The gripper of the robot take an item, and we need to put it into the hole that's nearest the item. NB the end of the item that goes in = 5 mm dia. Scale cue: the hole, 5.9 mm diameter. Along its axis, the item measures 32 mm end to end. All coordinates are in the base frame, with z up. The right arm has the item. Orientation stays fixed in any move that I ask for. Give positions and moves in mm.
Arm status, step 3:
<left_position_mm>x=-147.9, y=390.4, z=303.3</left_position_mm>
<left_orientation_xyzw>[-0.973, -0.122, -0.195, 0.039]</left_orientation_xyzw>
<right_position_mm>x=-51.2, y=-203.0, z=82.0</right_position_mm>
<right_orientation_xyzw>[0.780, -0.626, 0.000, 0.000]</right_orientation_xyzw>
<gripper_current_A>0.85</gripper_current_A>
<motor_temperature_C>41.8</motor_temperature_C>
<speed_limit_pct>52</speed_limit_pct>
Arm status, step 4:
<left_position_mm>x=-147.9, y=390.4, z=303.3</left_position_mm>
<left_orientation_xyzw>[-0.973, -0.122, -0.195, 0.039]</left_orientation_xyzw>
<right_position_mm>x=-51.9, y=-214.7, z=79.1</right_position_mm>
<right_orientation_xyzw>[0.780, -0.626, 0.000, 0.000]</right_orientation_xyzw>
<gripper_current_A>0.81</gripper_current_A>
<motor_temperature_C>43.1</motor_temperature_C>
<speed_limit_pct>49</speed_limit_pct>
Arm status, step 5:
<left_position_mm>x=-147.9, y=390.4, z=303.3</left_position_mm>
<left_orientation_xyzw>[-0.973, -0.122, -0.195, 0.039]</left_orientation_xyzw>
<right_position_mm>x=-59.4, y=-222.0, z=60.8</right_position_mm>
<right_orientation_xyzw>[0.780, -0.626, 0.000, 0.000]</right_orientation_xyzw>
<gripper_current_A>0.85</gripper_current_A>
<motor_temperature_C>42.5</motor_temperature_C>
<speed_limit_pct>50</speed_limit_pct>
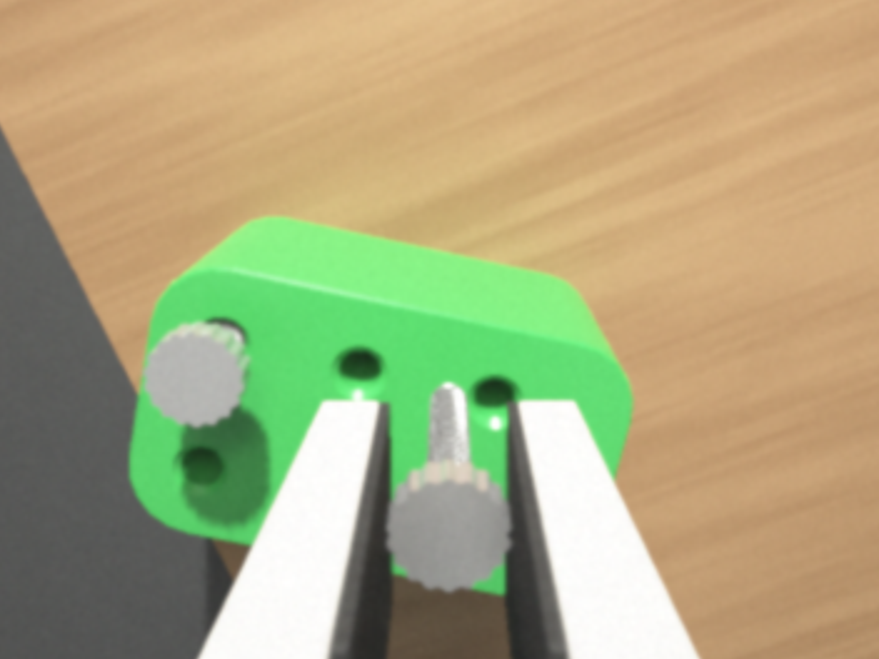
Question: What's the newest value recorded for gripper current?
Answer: 0.85 A

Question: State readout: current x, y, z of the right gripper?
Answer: x=-59.4, y=-222.0, z=60.8
